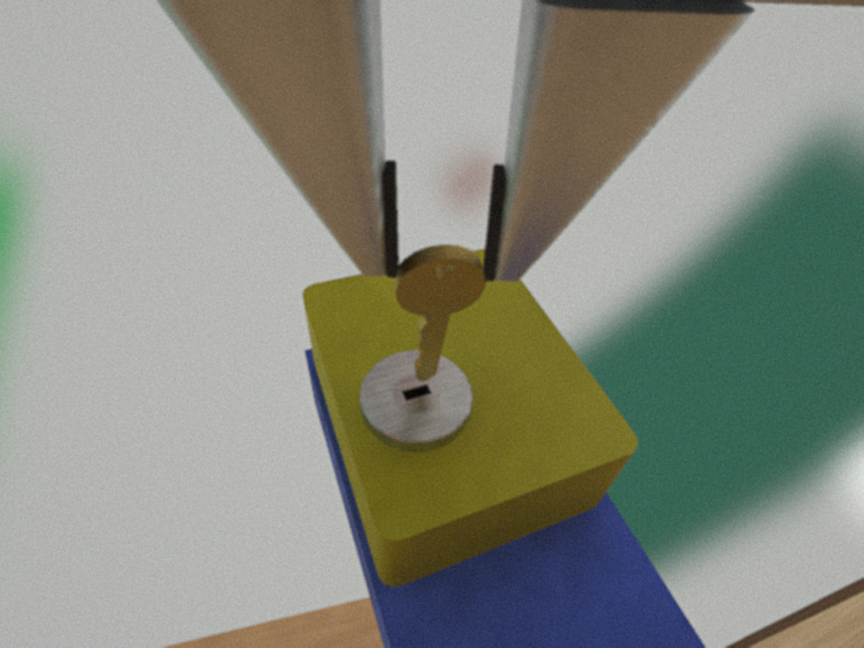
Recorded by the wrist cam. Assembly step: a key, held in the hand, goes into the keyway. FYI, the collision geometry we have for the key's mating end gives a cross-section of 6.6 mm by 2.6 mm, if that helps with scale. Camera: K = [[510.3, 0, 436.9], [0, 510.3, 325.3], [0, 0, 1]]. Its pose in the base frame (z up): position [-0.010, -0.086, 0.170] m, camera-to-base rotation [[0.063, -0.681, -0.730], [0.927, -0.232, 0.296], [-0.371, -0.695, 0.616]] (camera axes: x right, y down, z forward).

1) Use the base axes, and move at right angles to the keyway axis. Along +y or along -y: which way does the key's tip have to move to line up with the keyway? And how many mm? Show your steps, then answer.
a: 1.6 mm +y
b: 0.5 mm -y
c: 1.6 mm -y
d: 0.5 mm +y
Move right ≈ -1.0 mm, along [0.00, 0.92, -0.40]
Move to the far side ≈ -1.6 mm, along [0.00, 0.40, 0.92]
y: -1.0 × 0.92 + -1.6 × 0.4 = -1.6 mm
So: c
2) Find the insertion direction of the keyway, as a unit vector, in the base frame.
[-1.00, 0.00, 0.00]
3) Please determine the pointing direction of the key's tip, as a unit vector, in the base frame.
[-0.99, 0.00, 0.14]
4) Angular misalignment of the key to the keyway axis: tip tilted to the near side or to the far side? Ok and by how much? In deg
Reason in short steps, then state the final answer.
Tip at (421, 376)
30 mm back along its center line: (435, 307)
If it were straight, that would be at (427, 292)
The difference has a component of 12.8 px to the near side
At about 3.25 px/mm, that's 12.8 / 3.25 = 3.9 mm
Its back end leans asin(3.9 / 30) = 7° that way, so its tip points to the far side
So: 7° to the far side
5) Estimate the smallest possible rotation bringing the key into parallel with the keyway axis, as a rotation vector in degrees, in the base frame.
[0, -8, 0]
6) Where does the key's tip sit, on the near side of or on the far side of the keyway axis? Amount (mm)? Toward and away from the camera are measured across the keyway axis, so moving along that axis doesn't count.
1.6 mm to the far side
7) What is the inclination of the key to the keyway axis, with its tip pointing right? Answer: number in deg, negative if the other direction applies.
-3
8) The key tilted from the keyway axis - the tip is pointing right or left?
left
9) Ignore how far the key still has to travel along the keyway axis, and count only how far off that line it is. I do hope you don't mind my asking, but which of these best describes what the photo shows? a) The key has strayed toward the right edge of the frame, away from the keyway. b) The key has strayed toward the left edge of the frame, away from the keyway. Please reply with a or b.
a
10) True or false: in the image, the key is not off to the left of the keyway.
True
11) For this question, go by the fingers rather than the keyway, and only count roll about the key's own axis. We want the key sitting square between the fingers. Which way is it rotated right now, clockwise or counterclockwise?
Right now it's rotated counterclockwise, by 11°.
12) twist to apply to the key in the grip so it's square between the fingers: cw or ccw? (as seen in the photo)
cw
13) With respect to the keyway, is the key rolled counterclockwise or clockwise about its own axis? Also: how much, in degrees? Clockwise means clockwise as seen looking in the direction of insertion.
12° clockwise
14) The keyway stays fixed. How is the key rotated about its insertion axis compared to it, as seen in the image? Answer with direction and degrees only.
clockwise 12 degrees
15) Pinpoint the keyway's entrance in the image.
(416, 392)
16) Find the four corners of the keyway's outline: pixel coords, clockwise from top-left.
(401, 391), (427, 384), (431, 393), (405, 401)
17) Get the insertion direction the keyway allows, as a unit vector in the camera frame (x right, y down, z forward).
[-0.06, 0.68, 0.73]
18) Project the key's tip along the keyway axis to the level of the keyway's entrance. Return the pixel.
(420, 387)
